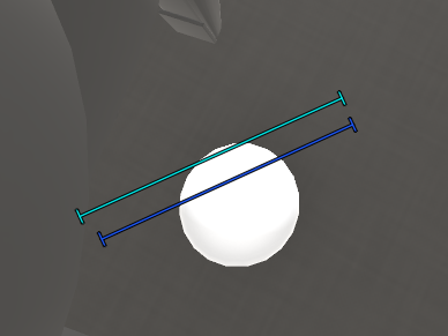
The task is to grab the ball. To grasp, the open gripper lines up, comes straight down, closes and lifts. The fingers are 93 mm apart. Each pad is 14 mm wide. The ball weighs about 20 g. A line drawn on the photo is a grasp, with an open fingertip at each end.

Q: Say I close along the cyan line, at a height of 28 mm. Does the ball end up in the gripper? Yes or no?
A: No
